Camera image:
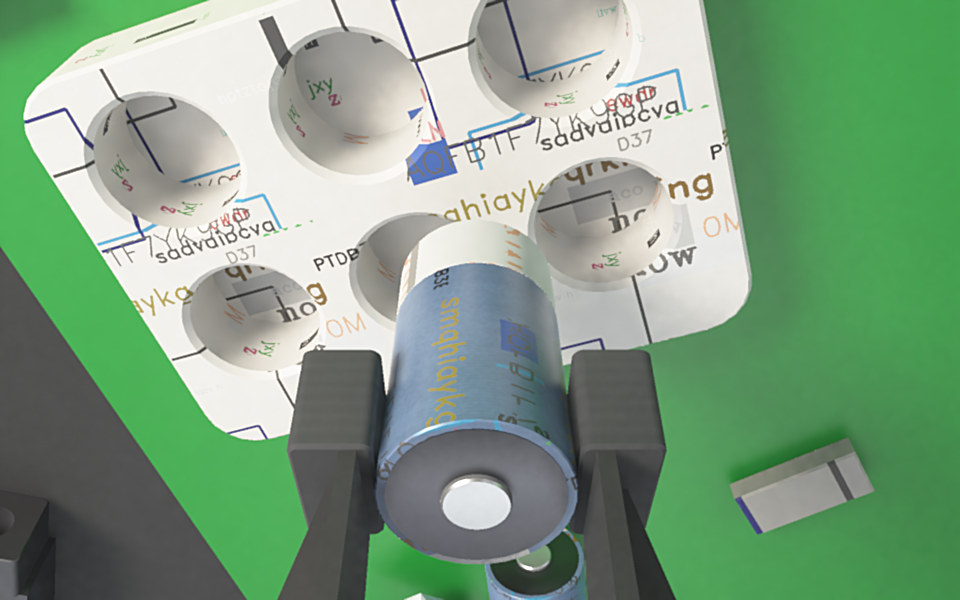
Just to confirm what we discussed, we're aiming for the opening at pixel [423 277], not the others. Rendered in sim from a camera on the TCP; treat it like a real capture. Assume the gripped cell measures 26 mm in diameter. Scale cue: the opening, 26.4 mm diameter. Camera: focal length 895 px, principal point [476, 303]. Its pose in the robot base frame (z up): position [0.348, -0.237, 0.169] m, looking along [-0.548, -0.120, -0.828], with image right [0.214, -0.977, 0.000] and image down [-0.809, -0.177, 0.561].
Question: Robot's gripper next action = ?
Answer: Move the gripped cell 9.9 mm left and 10.3 mm to the far side. Then guide it straight in.
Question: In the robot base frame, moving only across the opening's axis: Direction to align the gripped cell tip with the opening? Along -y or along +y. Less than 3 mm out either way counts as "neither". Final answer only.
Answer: +y
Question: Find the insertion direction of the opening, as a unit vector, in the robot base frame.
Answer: [0.00, 0.00, -1.00]
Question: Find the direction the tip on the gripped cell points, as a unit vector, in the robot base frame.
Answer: [0.00, 0.00, -1.00]
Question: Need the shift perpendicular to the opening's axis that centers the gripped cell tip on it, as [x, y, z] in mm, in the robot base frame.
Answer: [-11.7, 8.2, 0.0]
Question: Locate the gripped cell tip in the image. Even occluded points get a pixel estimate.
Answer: [476, 284]
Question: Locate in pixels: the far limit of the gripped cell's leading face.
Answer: [472, 344]
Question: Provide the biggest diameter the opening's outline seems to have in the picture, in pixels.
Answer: 135 px
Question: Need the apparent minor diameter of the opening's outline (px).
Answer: 113 px
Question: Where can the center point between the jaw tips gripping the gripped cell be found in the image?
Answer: [476, 397]
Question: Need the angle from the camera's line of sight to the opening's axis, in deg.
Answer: 32.6 deg
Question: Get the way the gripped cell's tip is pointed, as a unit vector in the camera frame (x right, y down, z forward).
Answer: [0.00, -0.56, 0.83]
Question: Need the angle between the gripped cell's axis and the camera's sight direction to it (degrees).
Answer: 32.9 deg
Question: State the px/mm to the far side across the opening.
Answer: 4.3
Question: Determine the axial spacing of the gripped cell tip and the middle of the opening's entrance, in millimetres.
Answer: 17.4 mm
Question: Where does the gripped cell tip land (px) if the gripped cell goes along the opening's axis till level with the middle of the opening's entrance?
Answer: [476, 234]
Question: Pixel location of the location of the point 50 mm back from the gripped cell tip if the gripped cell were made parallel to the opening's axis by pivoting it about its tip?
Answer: [476, 498]
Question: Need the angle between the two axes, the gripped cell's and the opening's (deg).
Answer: 0.0 deg
